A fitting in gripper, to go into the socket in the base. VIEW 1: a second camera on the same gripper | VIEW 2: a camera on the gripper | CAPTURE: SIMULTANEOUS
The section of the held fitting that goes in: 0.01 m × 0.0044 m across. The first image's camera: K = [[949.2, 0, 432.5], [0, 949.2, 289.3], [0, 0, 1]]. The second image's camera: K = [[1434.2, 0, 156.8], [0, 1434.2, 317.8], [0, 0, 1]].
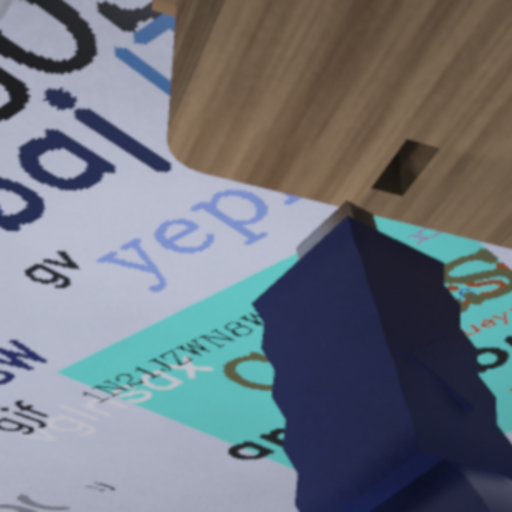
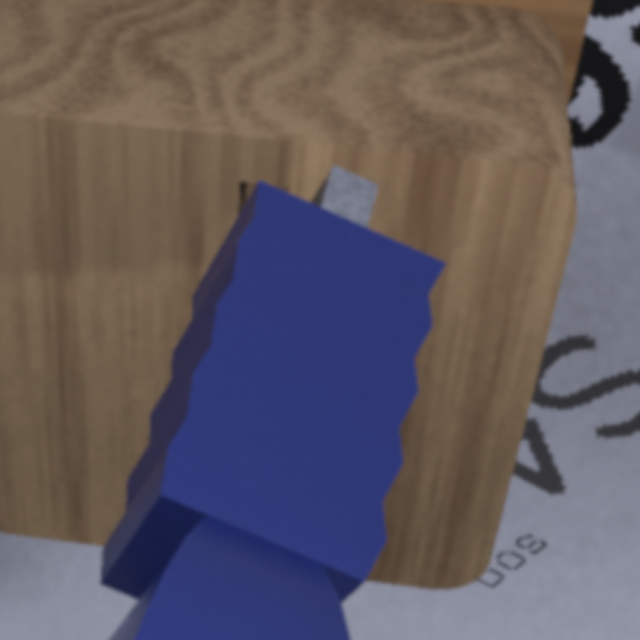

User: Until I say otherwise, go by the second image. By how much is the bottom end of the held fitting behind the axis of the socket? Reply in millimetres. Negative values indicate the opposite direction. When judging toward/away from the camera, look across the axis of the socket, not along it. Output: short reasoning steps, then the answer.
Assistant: The second image: tip at (334, 206), socket at (261, 227)
The first image: tip at (333, 229), socket at (404, 168)
Let g be the gap along the axis, d the offset away from the second image's camera, and s the offset to the right in the second image
s ≈ 6.4 mm
In the second image it looks -2.9 mm out along the axis: 0.62 g + 0.79 d - 0.03 s = -2.9
In the first image it looks 6.7 mm out along the axis: 0.77 g - 0.54 d - 0.35 s = 6.7
Solving: g = 5.9 mm, d = -8.1 mm
=> -8.1
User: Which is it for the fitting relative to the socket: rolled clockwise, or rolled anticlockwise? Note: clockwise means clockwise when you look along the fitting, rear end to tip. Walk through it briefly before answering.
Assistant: Across its tip, its midline runs from (313, 197) to (355, 216)
Matched to the socket, that would run from (311, 202) to (357, 211)
So it's rolled about 19° clockwise
=> clockwise
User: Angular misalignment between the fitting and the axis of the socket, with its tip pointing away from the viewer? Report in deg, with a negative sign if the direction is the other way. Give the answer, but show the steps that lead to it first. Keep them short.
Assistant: Tip at (334, 206)
30 mm back along its center line: (255, 480)
If it were straight, that would be at (307, 448)
The difference has a component of 44.9 px away from the viewer
At about 9.02 px/mm, that's 44.9 / 9.02 = 5.0 mm
Its rear end leans asin(5.0 / 30) = 10° that way, so its tip points toward the viewer
=> -10
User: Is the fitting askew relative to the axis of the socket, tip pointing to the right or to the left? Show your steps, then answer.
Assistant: Tip at (334, 206)
30 mm back along its center line: (255, 480)
If it were straight, that would be at (307, 448)
The difference has a component of 46.4 px to the left
At about 13.29 px/mm, that's 46.4 / 13.29 = 3.5 mm
Its rear end leans asin(3.5 / 30) = 7° that way, so its tip points to the right
=> right
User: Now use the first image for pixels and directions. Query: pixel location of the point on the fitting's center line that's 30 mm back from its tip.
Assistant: (393, 428)
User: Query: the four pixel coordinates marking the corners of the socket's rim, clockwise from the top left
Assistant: (406, 138), (440, 148), (402, 196), (370, 188)
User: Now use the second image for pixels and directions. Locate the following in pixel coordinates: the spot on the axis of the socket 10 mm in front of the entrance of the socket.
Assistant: (250, 293)
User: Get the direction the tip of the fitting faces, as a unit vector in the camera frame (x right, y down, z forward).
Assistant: [0.28, -0.75, 0.60]
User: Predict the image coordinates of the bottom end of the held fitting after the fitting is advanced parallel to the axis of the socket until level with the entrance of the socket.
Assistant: (338, 168)
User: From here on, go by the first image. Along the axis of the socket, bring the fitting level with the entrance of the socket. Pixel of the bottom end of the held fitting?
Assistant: (331, 192)
